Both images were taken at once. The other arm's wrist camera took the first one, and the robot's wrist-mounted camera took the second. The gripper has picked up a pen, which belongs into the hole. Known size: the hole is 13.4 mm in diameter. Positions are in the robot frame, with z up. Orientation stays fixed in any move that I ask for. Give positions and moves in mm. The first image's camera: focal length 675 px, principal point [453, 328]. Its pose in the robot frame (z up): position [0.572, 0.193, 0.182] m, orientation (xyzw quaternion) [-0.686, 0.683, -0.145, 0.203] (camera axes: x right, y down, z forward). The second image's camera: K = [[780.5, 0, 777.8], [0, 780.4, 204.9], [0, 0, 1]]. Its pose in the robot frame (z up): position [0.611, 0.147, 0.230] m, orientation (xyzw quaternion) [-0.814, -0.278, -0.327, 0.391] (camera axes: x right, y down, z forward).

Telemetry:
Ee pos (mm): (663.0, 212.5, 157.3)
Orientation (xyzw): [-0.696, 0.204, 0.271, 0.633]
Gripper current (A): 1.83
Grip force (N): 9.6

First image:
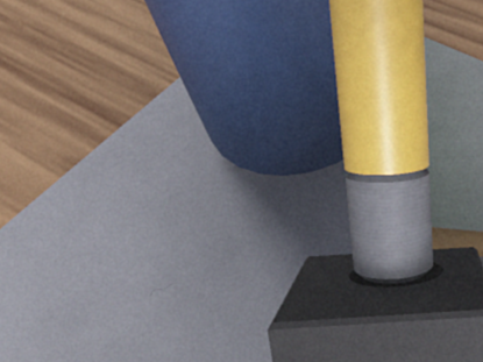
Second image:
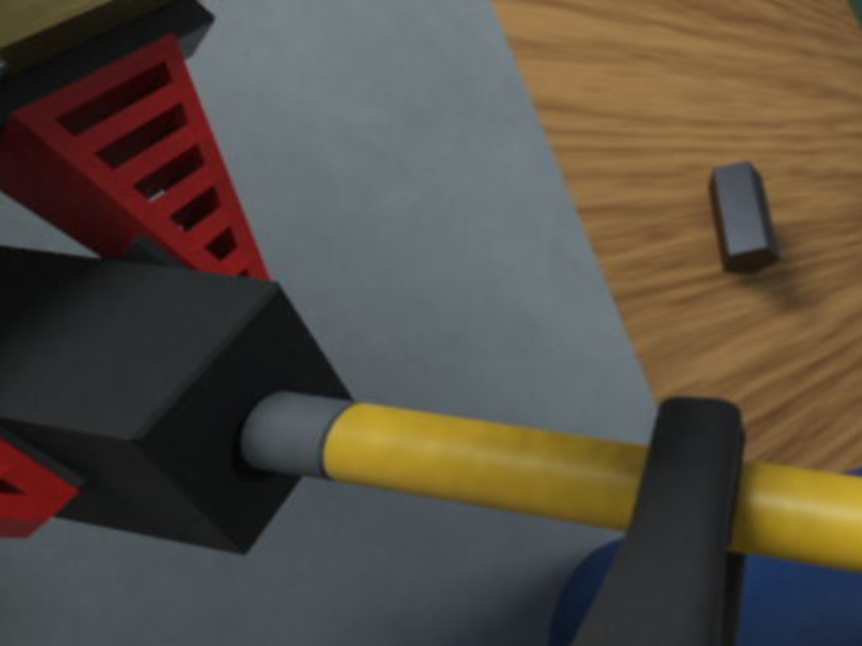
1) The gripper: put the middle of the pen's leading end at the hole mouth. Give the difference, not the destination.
(1.1, 0.0, -1.6)
